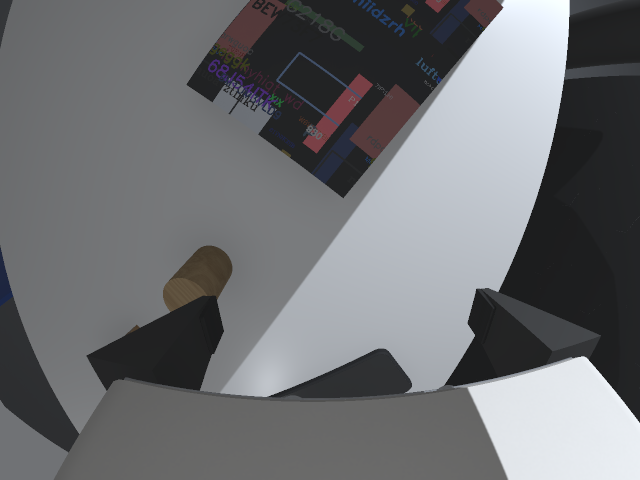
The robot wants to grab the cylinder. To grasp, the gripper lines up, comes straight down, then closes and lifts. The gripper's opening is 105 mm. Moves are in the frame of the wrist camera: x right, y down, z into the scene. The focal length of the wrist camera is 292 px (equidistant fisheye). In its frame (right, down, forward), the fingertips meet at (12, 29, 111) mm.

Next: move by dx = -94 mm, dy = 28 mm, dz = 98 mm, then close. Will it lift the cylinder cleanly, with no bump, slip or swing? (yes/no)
no

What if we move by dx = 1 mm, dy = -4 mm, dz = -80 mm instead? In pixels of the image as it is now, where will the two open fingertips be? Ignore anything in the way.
(84, 398) and (635, 358)

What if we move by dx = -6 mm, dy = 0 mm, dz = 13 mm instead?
(218, 306) and (447, 301)

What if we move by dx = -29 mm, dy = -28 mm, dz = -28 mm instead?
(117, 245) and (437, 239)

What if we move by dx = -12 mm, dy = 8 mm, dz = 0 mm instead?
(196, 331) and (446, 327)
